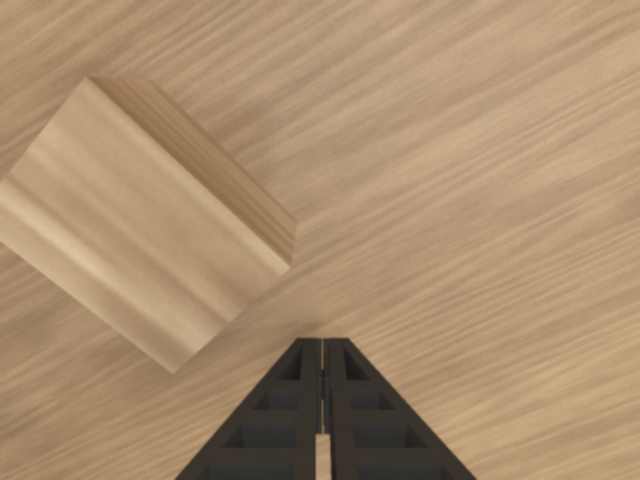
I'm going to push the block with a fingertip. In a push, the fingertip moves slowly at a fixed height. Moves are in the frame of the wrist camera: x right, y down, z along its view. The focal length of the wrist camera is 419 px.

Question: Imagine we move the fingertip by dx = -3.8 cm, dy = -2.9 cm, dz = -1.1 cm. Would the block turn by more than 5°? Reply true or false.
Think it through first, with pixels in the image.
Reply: The push goes from (322, 363) to (158, 250).
In the image, it goes mostly left.
The center of mass is at (162, 220). Projected to the push's height, it's at (168, 215).
The push's line passes below the center of mass.
Pushing left, below the center of mass, turns it clockwise.
Answer: true
